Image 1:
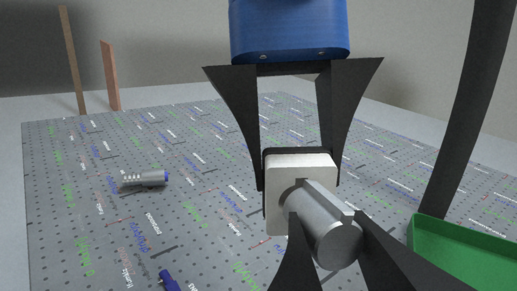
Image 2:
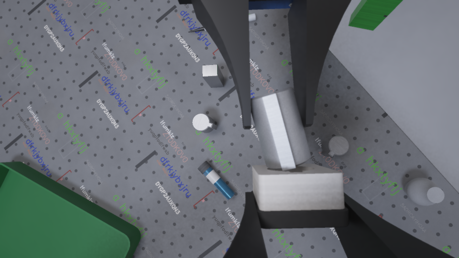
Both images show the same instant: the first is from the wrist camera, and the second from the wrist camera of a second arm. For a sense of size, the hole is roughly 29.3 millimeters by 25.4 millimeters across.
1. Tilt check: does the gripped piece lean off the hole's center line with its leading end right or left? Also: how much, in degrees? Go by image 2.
Right, 12°
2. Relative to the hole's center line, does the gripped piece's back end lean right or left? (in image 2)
Left
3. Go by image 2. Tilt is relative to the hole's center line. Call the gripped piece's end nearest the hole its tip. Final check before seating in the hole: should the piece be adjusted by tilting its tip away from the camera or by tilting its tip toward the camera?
It should be adjusted by tilting its tip 11° toward the camera.
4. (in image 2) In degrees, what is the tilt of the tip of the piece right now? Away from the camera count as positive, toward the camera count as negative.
+11°
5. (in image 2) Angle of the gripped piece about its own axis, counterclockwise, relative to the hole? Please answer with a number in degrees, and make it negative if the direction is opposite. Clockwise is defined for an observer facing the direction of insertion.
-12
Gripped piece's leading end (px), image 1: (302, 206)
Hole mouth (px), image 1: (300, 203)
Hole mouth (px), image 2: (290, 168)
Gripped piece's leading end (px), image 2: (288, 162)
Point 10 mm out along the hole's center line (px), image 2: (289, 150)
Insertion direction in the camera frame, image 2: [0.03, 1.00, -0.05]
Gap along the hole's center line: 3.5 mm
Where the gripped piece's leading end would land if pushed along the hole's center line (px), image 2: (288, 168)
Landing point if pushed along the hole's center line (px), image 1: (301, 202)
